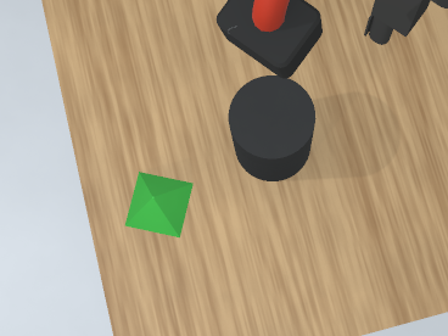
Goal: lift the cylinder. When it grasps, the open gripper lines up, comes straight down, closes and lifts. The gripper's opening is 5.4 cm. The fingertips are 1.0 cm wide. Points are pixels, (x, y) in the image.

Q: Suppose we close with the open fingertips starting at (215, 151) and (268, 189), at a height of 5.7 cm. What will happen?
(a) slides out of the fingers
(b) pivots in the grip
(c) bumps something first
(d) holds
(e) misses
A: e
